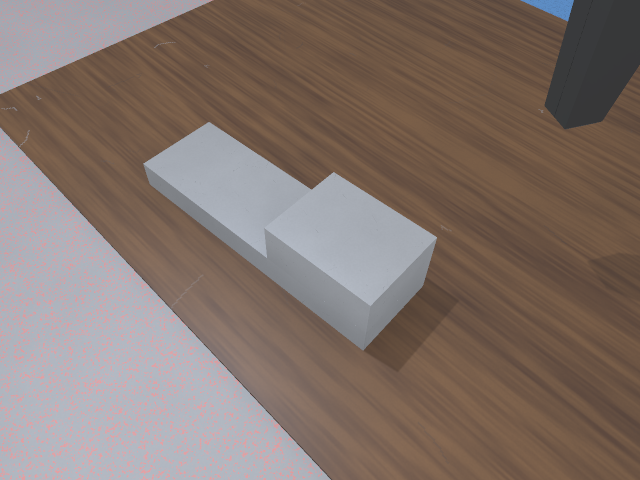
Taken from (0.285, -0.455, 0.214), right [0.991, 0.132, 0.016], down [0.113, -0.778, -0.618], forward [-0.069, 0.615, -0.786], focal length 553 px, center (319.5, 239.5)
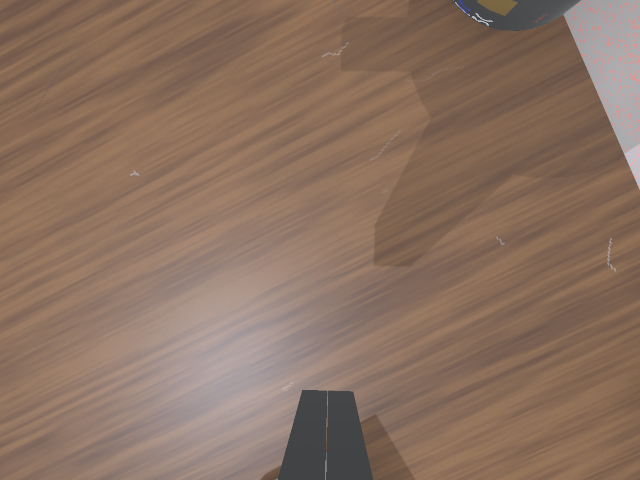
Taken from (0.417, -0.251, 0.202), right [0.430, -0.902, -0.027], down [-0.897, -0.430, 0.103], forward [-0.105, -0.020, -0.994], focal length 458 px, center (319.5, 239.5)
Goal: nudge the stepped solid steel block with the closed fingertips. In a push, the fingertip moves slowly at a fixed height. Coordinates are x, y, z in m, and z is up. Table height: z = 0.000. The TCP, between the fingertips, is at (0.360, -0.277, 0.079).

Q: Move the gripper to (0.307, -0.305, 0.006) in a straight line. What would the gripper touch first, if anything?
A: The stepped solid steel block
